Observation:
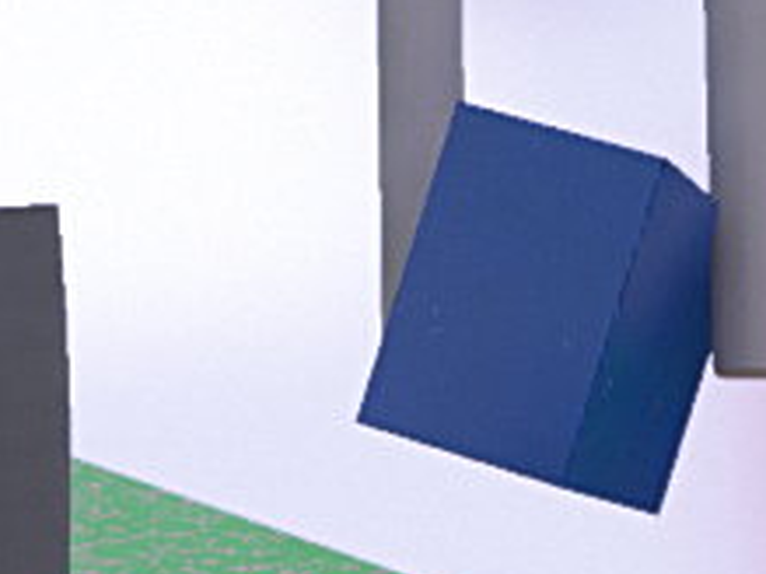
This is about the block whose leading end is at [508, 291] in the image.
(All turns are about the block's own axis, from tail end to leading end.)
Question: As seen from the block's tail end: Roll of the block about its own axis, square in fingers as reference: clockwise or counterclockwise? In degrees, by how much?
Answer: 19° counterclockwise
